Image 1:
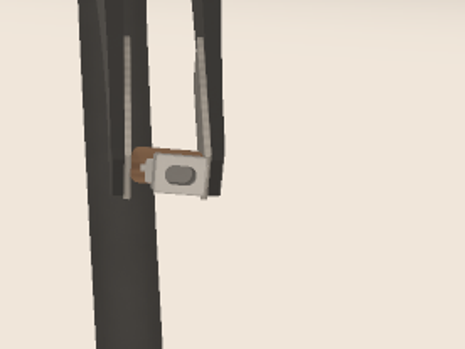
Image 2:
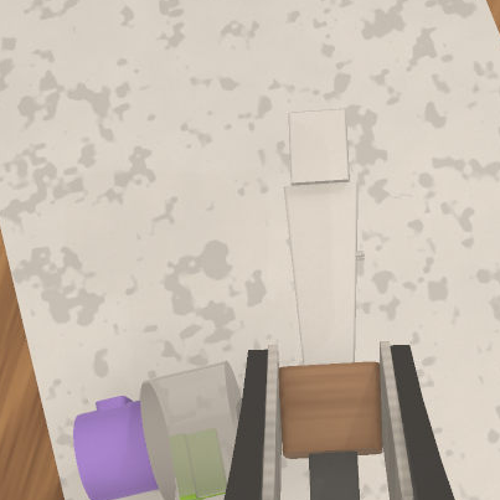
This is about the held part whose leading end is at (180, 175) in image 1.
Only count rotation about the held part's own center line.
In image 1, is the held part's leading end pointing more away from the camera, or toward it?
toward
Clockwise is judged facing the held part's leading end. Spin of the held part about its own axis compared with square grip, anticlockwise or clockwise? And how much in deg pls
clockwise, 4°
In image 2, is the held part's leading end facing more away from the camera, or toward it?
away
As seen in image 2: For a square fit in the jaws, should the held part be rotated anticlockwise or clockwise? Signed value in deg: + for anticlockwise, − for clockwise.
-4
